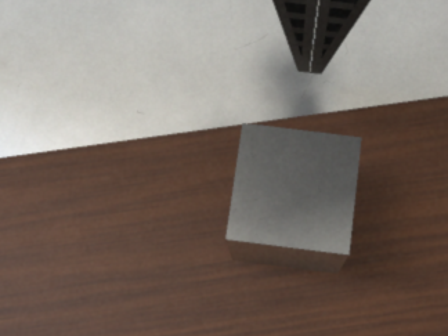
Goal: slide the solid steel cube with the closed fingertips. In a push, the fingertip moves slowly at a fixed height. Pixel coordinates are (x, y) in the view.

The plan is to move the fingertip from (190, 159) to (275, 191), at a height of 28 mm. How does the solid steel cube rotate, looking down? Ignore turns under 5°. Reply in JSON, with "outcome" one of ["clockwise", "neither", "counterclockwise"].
{"outcome": "neither"}
